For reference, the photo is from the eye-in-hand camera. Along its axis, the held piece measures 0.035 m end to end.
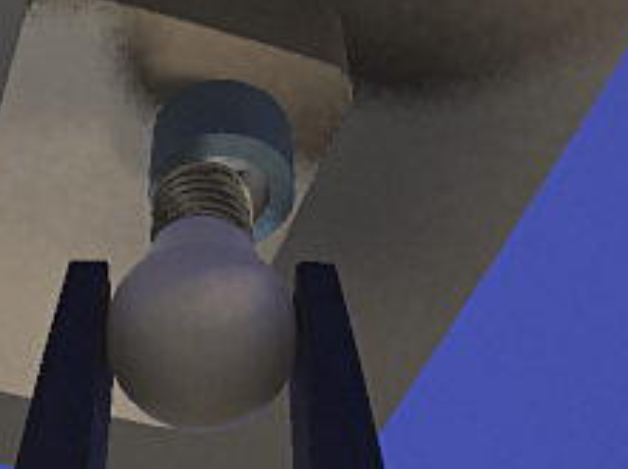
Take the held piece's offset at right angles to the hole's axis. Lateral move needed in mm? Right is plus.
2.5 mm
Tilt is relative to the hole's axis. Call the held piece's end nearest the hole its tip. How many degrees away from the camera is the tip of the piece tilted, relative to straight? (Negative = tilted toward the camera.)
4°
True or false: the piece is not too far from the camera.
True
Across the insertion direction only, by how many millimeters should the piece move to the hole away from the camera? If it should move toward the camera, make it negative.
+8.3 mm
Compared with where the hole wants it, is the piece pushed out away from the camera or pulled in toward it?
Pulled in
